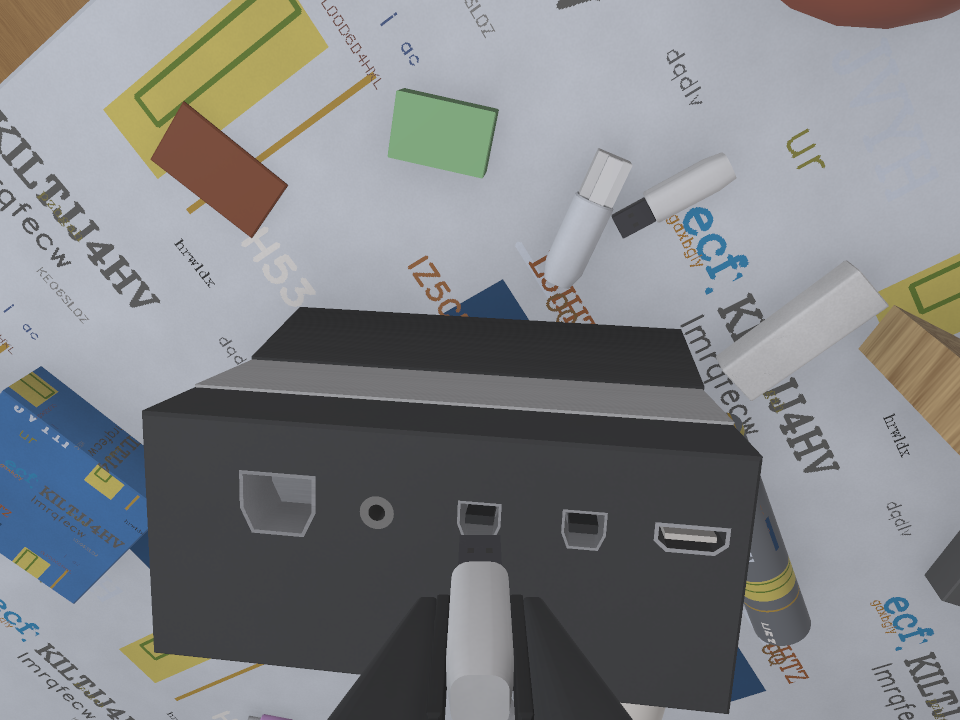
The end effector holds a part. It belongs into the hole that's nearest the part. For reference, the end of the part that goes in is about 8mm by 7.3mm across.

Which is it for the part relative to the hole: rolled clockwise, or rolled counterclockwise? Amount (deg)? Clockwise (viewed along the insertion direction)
counterclockwise, 2 deg

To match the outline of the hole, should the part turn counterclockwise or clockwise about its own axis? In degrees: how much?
clockwise, 2 deg

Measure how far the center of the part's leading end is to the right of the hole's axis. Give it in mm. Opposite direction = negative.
1.6

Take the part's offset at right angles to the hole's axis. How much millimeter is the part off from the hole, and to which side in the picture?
1.6 mm to the right

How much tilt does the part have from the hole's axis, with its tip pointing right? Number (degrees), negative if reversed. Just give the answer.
-7

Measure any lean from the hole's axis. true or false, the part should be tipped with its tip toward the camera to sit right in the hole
false

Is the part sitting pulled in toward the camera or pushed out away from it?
Pulled in toward the camera, 2.5 mm.

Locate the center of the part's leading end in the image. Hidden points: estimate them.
(480, 550)

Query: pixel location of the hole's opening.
(478, 521)

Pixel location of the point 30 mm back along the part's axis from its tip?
(480, 658)

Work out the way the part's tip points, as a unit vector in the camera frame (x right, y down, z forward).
[0.00, -0.29, 0.96]

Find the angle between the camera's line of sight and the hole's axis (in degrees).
25 deg

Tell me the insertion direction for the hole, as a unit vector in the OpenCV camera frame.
[0.10, -0.19, 0.98]

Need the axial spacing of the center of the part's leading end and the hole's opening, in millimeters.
18.3 mm

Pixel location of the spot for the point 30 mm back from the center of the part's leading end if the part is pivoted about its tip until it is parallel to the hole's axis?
(460, 639)

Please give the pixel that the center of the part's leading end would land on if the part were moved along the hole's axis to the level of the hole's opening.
(488, 513)
